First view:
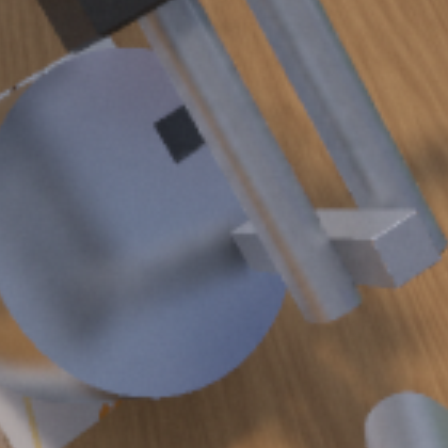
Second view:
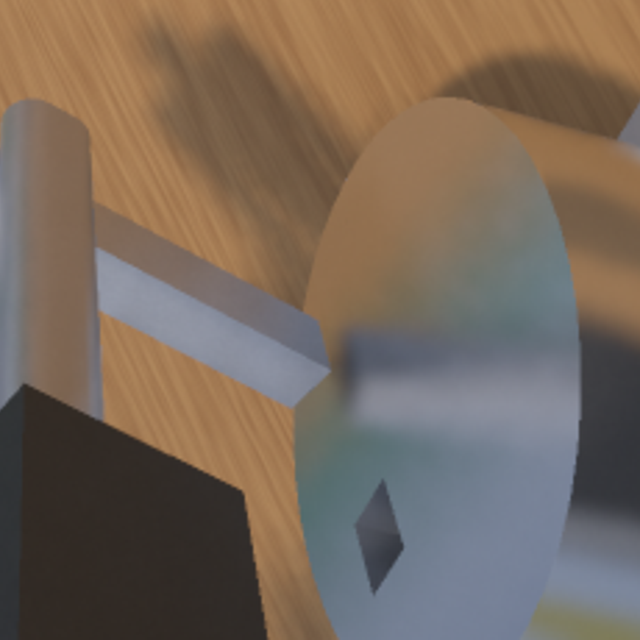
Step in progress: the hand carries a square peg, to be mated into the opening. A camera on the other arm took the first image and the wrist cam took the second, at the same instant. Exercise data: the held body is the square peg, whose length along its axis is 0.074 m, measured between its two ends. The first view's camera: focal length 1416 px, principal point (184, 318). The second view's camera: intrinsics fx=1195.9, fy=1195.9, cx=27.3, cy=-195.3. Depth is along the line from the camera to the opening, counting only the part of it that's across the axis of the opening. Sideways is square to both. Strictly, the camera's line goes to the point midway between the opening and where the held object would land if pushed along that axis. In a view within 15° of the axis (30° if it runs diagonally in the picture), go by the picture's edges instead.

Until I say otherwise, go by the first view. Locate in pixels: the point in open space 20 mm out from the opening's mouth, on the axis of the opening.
(230, 113)
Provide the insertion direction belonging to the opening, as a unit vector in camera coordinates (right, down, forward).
[-0.49, 0.09, 0.87]
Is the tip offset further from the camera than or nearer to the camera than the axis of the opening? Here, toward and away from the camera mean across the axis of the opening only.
Further
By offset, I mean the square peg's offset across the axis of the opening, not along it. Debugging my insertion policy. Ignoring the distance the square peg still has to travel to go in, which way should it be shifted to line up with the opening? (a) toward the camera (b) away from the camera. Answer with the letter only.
a
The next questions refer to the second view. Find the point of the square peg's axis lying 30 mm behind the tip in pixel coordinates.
(143, 279)
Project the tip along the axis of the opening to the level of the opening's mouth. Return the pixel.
(326, 369)
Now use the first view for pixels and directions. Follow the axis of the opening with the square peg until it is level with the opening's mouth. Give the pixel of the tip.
(250, 242)
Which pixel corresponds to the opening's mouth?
(181, 133)
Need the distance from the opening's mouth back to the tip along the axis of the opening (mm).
3.2 mm
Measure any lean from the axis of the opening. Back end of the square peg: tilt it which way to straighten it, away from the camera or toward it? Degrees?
Away from the camera, 15.5°
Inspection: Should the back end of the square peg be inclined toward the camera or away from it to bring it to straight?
The back end should be inclined 15.5° away from the camera.
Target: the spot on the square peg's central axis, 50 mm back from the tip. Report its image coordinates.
(350, 246)
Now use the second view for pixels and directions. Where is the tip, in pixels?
(306, 364)
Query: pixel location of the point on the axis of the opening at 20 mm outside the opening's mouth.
(234, 504)
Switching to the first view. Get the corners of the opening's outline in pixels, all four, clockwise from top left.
(152, 124), (186, 102), (208, 142), (176, 164)
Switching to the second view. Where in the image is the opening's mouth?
(378, 536)
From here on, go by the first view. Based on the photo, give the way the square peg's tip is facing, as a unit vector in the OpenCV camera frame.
[-0.28, -0.07, 0.96]
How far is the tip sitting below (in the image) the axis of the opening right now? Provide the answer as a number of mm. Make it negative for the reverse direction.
26.3
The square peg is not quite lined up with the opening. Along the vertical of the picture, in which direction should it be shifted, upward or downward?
Upward
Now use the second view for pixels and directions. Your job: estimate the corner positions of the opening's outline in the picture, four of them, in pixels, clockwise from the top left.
(383, 477), (404, 548), (373, 596), (354, 525)
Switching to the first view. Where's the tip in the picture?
(258, 240)
